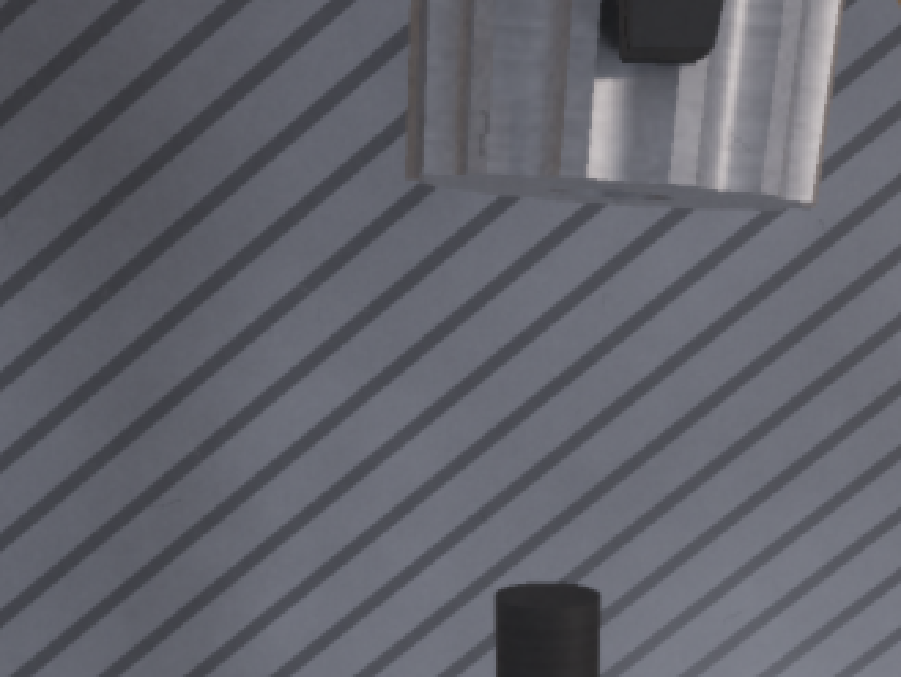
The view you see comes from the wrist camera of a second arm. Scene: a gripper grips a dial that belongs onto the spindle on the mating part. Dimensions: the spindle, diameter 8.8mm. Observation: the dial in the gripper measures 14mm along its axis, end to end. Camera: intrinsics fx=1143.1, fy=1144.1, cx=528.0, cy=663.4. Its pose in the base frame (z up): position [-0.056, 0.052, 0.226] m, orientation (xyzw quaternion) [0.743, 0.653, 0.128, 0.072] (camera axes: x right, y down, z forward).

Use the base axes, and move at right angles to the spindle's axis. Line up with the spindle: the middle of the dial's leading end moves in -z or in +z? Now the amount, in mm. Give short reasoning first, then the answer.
Move right ≈ -4.4 mm, along [0.12, 0.98, 0.14]
Move away from the camera ≈ 0.4 mm, along [-0.02, 0.14, -0.99]
z: -4.4 × 0.14 + 0.4 × -0.99 = -1.0 mm
Answer: -z, 1.0 mm
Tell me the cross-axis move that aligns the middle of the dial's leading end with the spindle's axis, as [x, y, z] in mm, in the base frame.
[-0.5, -4.3, -1.0]
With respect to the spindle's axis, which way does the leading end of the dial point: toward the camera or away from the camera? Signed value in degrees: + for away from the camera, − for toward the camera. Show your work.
If it were straight, the dial would be seen about 94° from end-on
It's seen about 93° from end-on
Its rear end leans 94 - 93 = 1° toward the camera, so its leading end points away from the camera
Answer: 1
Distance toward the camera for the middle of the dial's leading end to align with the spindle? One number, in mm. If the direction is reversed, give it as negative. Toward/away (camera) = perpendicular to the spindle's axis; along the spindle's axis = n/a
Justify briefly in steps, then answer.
Leading end at (610, 194), spindle at (547, 594)
Gap along the axis ≈ 30.5 mm
Pushed straight on, it lands at (601, 596)
Its miss has a component of 1.2 px toward the camera
Scale that way ≈ 3.09 px/mm
Offset = 1.2 / 3.09 = 0.4 mm
Answer: -0.4
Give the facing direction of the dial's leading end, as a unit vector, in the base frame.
[0.98, -0.17, -0.06]
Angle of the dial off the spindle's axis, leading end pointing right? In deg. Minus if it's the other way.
-4
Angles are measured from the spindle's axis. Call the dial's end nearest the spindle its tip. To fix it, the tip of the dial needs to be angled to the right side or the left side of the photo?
It needs to be angled to the right side.
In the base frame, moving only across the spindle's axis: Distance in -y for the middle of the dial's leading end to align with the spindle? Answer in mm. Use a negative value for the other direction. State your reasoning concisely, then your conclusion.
Move right ≈ -4.4 mm, along [0.12, 0.98, 0.14]
Move away from the camera ≈ 0.4 mm, along [-0.02, 0.14, -0.99]
y: -4.4 × 0.98 + 0.4 × 0.14 = -4.3 mm
Answer: 4.3
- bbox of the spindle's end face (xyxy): [494, 582, 600, 608]
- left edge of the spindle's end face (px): (494, 594)
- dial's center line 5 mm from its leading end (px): (616, 119)
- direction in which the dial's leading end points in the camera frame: [-0.07, 0.94, 0.33]
